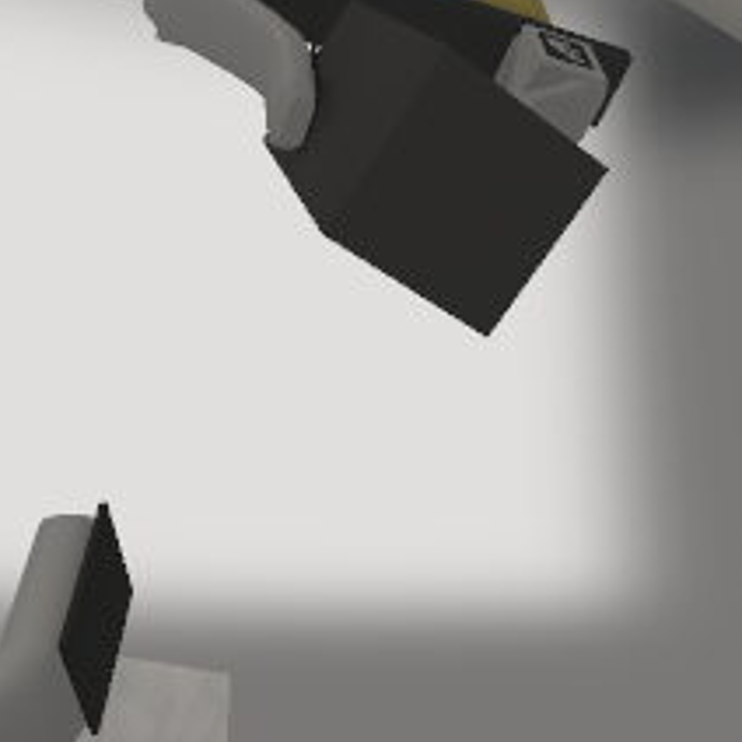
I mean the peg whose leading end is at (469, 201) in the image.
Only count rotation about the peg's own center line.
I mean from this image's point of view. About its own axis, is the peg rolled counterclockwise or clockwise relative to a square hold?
clockwise

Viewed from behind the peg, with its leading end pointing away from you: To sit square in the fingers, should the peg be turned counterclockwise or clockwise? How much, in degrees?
clockwise, 19 degrees
